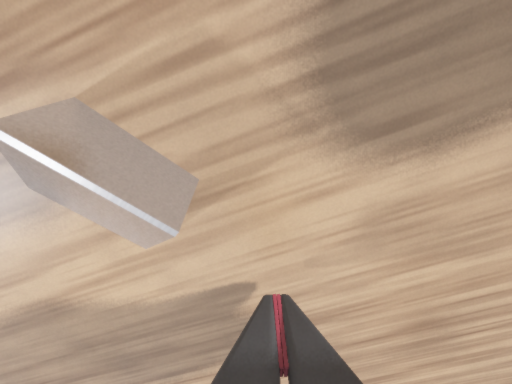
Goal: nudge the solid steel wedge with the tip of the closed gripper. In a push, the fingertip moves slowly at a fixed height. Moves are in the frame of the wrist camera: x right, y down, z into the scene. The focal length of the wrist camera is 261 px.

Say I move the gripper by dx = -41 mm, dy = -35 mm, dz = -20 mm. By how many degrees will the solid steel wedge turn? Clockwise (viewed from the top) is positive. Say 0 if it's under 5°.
0

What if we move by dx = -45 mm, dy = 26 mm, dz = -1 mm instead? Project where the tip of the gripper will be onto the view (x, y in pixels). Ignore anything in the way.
(165, 363)
